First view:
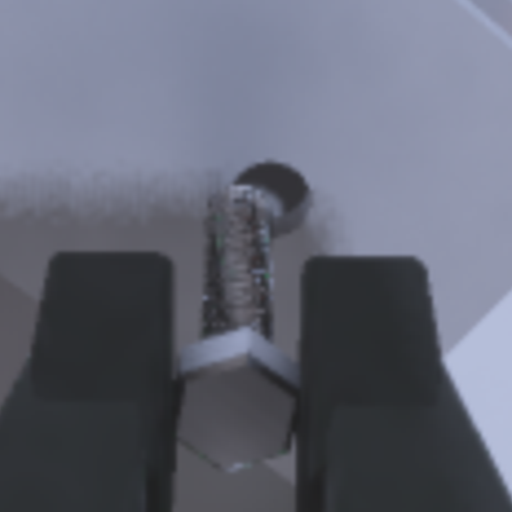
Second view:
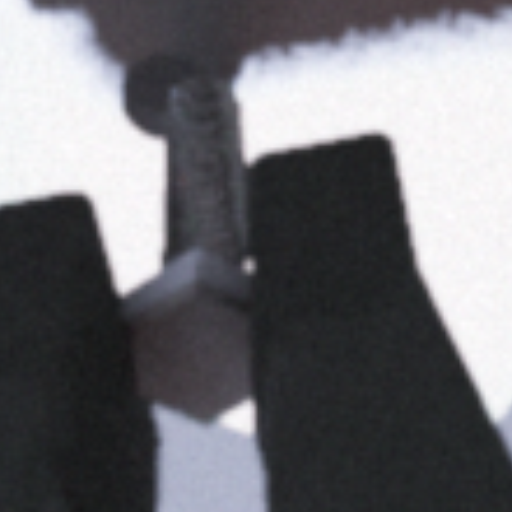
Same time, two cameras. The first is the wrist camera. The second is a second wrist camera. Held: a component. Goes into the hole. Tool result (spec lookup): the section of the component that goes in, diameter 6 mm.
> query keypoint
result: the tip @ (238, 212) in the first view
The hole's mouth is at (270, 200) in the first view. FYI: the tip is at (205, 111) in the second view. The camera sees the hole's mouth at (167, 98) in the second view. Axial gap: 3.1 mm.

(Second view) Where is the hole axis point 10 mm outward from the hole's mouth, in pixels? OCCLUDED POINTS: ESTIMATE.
(164, 161)
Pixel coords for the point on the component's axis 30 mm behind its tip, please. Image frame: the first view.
(236, 383)
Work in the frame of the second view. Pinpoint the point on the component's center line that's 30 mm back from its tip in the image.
(202, 317)
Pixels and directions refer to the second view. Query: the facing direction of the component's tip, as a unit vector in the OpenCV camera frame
[-0.01, -0.52, 0.86]
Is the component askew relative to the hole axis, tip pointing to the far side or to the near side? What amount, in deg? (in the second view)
Far side, 2°
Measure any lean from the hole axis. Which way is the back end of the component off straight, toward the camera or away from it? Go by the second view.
Toward the camera, by 2°.
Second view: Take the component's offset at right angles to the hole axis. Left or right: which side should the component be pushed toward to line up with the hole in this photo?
left
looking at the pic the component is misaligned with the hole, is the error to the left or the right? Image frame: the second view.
to the right
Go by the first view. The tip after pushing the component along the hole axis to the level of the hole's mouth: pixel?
(238, 198)
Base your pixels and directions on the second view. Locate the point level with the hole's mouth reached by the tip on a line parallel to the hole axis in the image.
(205, 92)
